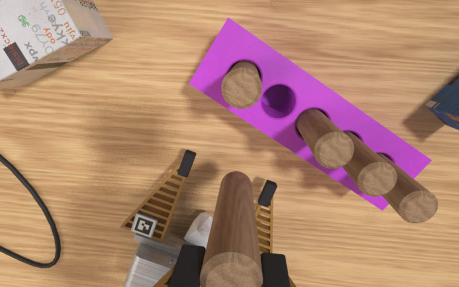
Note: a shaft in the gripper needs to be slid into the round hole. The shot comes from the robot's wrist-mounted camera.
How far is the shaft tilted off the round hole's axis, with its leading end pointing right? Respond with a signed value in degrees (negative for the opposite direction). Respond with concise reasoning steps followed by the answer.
Leading end at [236, 185]
50 mm back along its center line: [234, 222]
If it were straight, that would be at [230, 237]
The difference has a component of 5.1 px right
At about 2.33 px/mm, that's 5.1 / 2.33 = 2.2 mm
Its tail end leans asin(2.2 / 50) = 3° that way, so its leading end points left
Answer: -3
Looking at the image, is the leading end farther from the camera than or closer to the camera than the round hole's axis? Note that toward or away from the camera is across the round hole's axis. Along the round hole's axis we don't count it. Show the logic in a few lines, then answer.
Leading end at [236, 185], round hole at [278, 101]
Gap along the axis ≈ 24.7 mm
Pushed straight in, it lands at [237, 168]
Its miss has a component of 63.1 px farther from the camera
Scale that way ≈ 1.48 px/mm
Offset = 63.1 / 1.48 = 42.6 mm
Answer: farther
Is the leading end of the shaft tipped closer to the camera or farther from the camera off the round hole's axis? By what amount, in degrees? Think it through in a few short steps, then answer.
If it were straight, the shaft would be seen about 27° from end-on
It's seen about 18° from end-on
Its tail end leans 27 - 18 = 9° closer to the camera, so its leading end points farther from the camera
Answer: farther, 9°
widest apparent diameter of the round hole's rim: 35 px
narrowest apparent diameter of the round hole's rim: 33 px
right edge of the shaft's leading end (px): [248, 184]
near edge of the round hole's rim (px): [277, 84]
